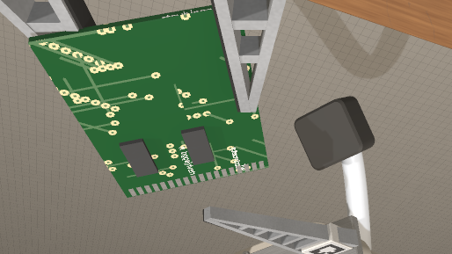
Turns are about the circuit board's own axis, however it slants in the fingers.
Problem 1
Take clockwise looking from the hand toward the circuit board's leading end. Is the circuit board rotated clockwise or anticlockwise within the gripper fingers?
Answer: Anticlockwise
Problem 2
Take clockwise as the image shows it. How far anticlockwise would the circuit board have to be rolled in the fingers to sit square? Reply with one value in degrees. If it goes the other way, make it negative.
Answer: -14.0
